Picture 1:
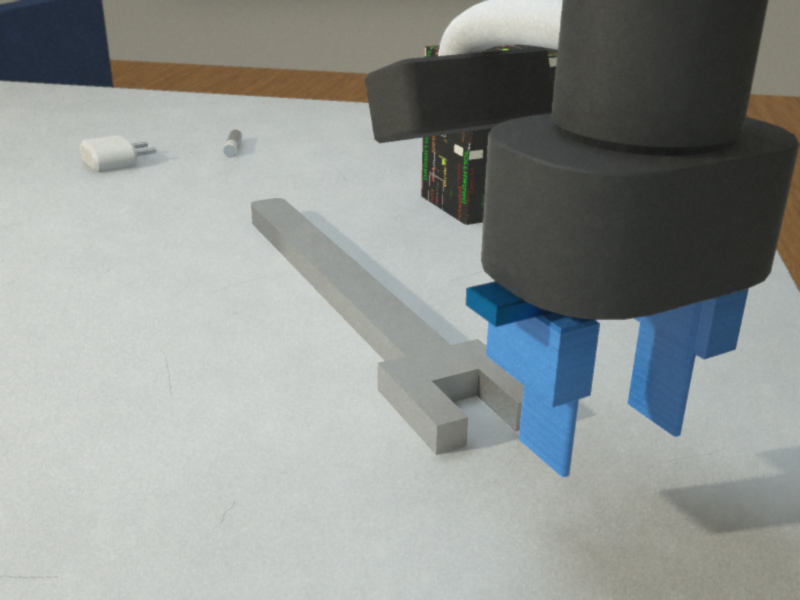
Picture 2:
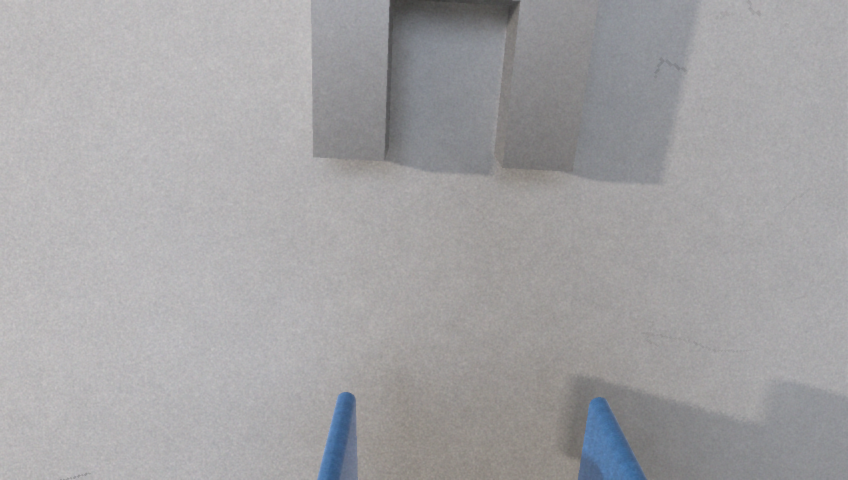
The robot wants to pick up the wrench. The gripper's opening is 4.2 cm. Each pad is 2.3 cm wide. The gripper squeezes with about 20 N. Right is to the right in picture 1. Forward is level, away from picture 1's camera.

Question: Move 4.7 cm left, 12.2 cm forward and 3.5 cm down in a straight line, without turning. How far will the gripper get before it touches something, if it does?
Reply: About 7.0 cm
